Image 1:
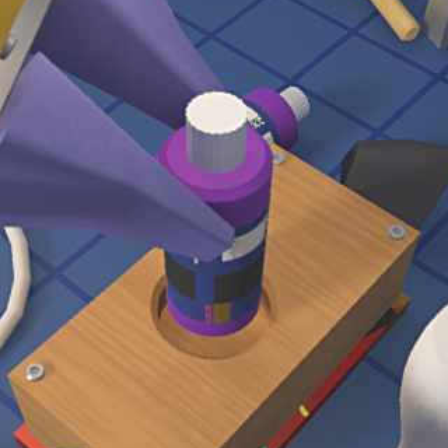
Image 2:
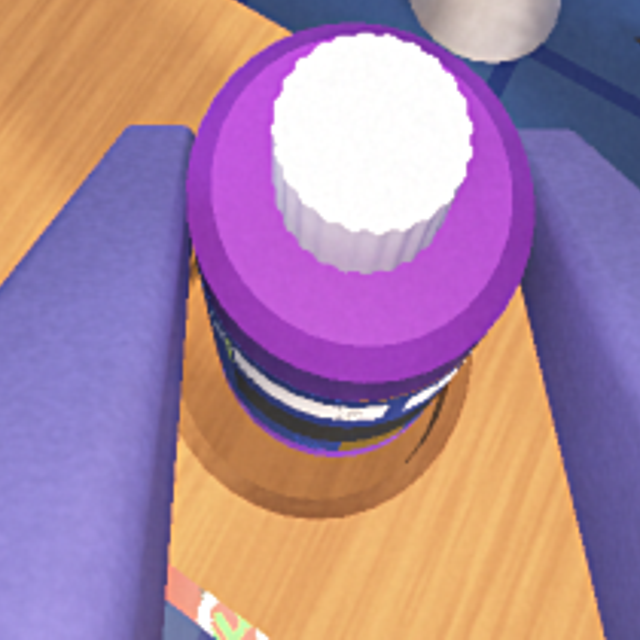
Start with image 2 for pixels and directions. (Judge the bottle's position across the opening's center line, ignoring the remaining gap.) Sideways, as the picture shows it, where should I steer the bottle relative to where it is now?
Further left
